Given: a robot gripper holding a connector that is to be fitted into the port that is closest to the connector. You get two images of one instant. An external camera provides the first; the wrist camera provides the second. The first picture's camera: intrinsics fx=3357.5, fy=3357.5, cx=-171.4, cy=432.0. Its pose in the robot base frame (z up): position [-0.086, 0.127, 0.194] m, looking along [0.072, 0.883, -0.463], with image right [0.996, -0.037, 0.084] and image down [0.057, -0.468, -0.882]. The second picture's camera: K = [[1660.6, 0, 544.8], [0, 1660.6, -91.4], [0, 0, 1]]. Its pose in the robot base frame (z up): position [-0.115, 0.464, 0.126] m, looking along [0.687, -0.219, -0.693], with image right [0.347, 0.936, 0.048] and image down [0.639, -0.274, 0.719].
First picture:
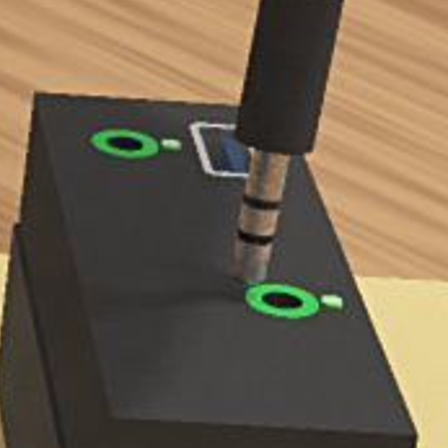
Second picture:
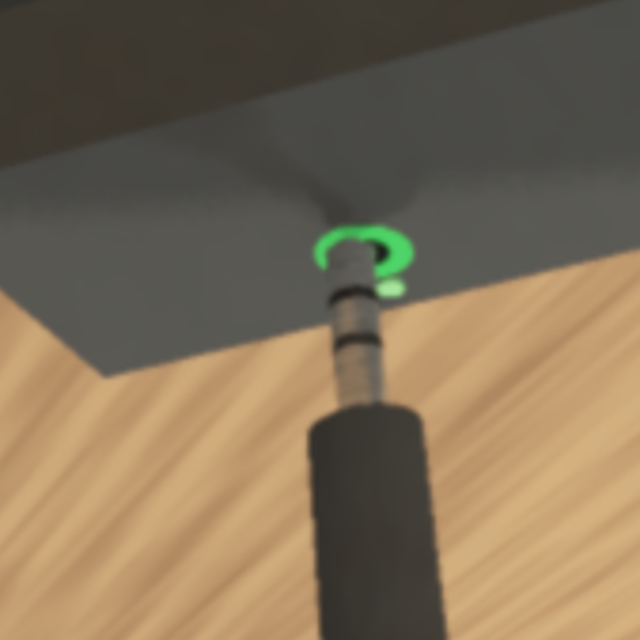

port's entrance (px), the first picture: (281, 301)
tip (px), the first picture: (245, 279)
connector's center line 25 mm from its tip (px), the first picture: (295, 30)
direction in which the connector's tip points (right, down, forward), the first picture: [-0.14, 0.92, 0.37]
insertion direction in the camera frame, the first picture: [-0.08, 0.88, 0.46]
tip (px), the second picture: (348, 245)
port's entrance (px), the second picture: (363, 252)
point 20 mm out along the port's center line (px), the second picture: (355, 517)
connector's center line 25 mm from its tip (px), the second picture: (380, 599)
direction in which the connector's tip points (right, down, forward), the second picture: [-0.16, -0.73, 0.67]
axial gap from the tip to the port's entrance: 1.7 mm
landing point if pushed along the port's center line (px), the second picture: (349, 225)
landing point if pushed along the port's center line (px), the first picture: (243, 296)
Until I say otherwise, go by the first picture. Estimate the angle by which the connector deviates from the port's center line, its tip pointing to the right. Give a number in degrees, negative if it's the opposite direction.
-2.2
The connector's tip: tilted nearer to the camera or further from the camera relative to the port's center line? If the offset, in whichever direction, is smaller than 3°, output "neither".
nearer
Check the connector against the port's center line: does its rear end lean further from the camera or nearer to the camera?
further
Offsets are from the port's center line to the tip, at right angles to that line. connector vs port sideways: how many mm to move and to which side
3.7 mm, right
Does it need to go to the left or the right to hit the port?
right
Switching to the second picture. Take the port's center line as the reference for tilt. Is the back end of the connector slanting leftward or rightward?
It slants rightward.
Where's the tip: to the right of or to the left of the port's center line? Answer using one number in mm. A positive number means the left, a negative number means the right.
1.1
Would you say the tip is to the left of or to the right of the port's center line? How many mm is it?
left, 1.1 mm
